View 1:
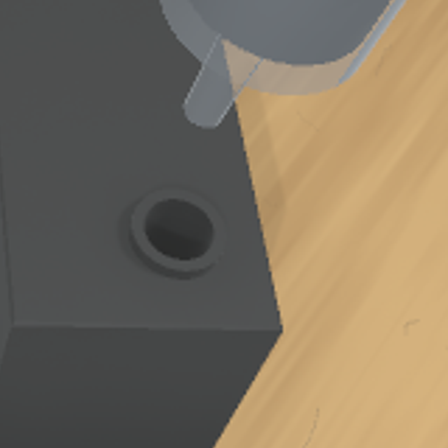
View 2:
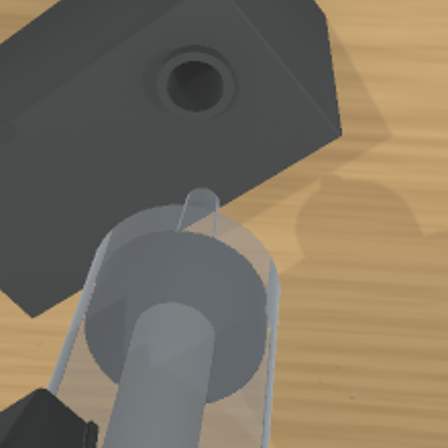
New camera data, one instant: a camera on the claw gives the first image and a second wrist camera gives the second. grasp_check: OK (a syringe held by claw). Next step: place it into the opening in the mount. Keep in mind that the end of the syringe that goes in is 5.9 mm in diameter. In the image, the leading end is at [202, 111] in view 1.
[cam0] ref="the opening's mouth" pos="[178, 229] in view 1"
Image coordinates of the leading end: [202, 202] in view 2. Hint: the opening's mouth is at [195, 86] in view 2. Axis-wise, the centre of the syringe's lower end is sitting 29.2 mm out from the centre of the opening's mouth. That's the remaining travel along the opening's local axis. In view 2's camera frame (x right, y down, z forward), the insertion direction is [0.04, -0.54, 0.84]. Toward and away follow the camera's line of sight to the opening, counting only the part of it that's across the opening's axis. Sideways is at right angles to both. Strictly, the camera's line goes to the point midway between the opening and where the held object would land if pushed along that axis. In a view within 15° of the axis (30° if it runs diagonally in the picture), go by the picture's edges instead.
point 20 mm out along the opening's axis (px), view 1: [212, 149]
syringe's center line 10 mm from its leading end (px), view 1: [231, 63]
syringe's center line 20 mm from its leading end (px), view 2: [185, 284]
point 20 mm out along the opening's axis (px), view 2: [188, 152]
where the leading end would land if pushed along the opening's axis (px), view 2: [209, 99]
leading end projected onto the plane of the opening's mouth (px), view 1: [154, 231]
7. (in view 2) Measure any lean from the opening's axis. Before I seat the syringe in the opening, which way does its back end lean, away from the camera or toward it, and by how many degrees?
Toward the camera, by 4 degrees.
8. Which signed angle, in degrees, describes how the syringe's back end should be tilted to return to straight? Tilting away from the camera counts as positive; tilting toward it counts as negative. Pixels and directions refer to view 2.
+4°
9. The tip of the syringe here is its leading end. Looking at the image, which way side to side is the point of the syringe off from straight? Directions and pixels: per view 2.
Right
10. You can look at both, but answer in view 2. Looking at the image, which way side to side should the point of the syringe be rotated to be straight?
Left
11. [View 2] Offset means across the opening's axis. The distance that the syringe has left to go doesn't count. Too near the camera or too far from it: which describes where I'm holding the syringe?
Too far from it.
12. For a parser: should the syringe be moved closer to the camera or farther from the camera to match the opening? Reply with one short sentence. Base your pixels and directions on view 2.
It should be moved closer to the camera.
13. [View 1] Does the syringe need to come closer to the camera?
No.
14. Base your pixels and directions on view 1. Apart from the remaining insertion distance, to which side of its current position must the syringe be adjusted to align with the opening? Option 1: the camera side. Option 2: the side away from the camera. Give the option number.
2
